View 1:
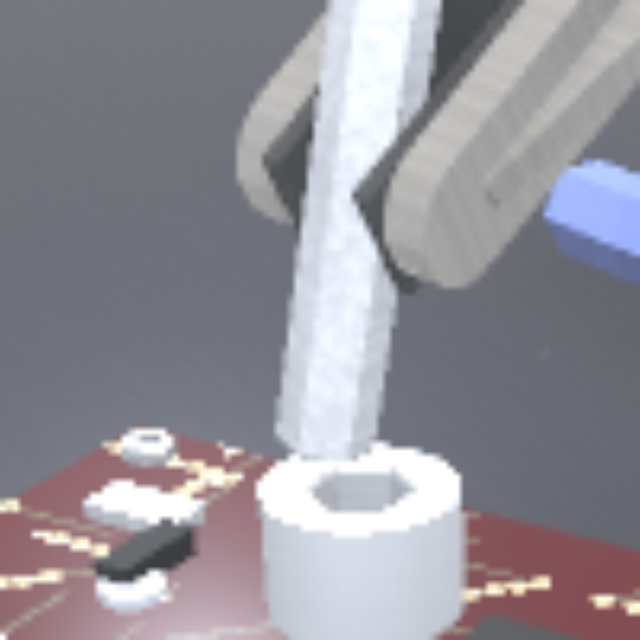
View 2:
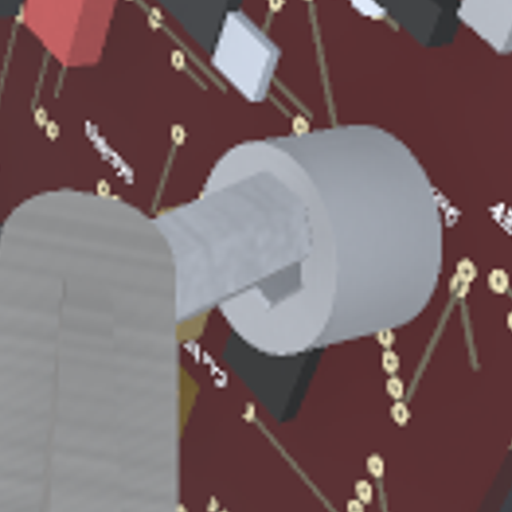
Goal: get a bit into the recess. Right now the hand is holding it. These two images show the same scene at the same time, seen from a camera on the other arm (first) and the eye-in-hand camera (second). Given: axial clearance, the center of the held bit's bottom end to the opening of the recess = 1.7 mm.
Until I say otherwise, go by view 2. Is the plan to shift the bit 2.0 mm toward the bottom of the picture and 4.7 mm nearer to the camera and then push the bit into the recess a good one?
Not yet. That move goes the wrong way. Swing the bit's rear end 11° toward the top of the picture, pivoting on its tip. Shift the bit 2.0 mm toward the bottom of the picture and 4.7 mm further from the camera. Then guide it straight in.

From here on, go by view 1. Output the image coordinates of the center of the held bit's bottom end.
(323, 448)

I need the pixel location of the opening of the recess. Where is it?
(360, 487)

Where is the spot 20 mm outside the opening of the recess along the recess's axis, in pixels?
(349, 255)

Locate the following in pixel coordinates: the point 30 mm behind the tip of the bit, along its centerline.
(373, 91)

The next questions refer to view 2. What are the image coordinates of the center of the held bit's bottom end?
(280, 219)

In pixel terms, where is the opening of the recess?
(265, 249)

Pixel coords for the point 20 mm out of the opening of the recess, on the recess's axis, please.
(49, 294)

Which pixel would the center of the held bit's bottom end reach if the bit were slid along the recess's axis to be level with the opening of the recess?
(297, 215)

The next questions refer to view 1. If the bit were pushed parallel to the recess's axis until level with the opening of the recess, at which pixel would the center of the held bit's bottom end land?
(324, 467)
